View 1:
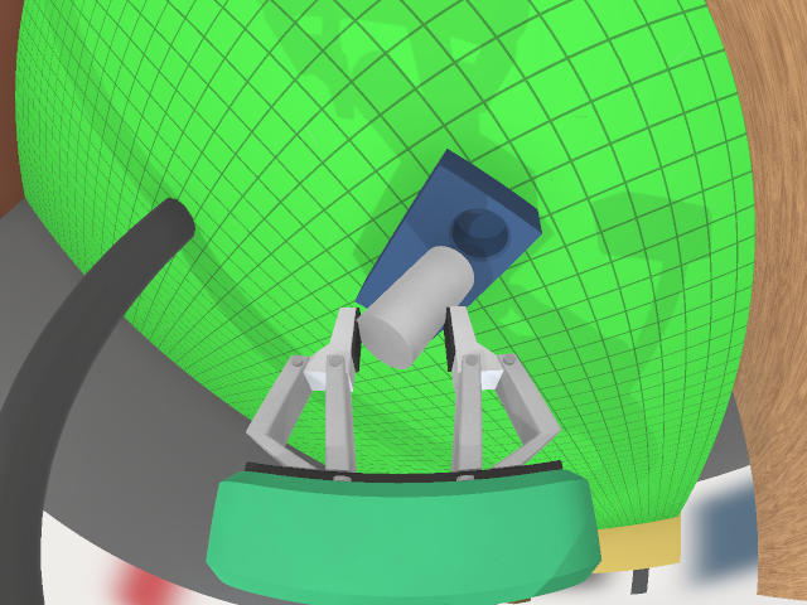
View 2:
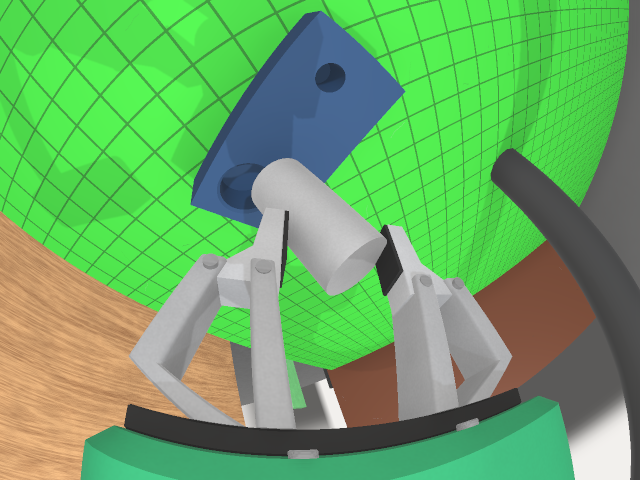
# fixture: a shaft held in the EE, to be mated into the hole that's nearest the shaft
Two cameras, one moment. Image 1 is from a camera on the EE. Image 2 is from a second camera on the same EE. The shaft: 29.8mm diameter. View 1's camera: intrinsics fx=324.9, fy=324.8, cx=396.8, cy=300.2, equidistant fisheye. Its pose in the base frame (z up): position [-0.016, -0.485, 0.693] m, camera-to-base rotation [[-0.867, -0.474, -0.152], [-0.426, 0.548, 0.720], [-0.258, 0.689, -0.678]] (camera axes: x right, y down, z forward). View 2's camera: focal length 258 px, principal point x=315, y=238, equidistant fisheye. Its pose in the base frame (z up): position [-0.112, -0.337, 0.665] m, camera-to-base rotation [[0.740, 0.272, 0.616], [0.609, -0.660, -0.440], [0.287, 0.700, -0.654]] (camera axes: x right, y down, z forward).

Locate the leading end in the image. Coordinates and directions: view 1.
x=448, y=271
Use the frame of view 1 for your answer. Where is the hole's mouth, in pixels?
x=479, y=236
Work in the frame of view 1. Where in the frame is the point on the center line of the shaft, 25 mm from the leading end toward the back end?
x=423, y=299
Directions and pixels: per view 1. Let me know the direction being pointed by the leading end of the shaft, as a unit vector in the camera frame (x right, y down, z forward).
[0.57, -0.58, 0.58]
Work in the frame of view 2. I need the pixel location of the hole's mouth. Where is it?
x=247, y=189
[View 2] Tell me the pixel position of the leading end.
x=279, y=185
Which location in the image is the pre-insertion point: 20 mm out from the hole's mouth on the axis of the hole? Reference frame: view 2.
x=250, y=212
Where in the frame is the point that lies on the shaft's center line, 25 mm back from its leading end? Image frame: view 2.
x=308, y=216
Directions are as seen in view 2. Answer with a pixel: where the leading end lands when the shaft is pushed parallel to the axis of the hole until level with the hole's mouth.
x=273, y=168
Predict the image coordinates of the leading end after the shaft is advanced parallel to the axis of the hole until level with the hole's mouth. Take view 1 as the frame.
x=452, y=252
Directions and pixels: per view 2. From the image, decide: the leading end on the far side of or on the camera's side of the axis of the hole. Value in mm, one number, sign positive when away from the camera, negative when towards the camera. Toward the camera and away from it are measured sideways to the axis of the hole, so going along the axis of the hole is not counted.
-9.4
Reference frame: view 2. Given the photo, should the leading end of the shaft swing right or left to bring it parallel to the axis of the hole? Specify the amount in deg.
19° right
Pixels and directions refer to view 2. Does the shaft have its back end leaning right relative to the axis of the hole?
Yes
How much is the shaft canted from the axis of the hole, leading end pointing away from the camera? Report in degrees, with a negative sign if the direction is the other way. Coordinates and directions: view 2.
-6
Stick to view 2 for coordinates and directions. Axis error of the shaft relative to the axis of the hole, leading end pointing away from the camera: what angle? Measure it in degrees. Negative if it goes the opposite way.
-6
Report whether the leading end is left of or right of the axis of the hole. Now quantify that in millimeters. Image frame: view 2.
16.7 mm right
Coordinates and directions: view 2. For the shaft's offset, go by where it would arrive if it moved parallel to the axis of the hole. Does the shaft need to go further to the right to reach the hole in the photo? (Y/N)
N
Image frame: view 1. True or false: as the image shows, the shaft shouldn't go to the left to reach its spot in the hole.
True
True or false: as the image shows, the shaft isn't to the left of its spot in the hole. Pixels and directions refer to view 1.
False
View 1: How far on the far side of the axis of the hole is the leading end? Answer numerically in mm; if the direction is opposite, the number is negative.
+13.9
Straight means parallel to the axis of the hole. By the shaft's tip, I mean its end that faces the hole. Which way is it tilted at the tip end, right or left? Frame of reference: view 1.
right
